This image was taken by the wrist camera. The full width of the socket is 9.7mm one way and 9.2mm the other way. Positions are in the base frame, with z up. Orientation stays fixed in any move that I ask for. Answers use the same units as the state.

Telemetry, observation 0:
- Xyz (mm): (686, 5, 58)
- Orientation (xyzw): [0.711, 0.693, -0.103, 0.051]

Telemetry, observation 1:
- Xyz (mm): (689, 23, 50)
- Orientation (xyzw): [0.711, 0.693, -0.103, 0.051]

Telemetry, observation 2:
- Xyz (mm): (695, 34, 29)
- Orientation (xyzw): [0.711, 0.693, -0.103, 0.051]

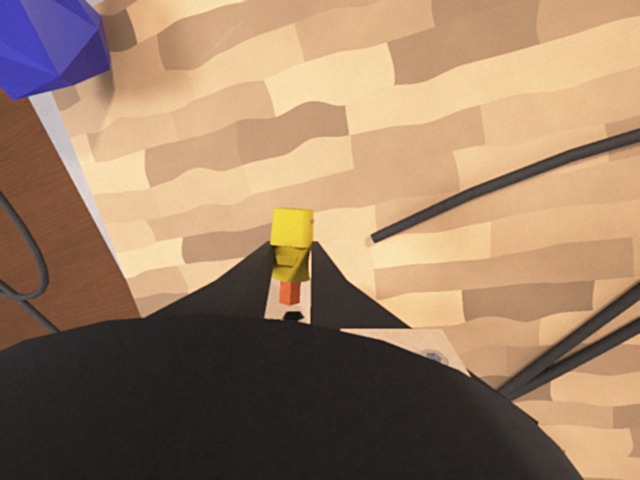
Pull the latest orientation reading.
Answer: [0.711, 0.693, -0.103, 0.051]
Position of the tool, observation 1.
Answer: (689, 23, 50)
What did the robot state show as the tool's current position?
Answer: (695, 34, 29)
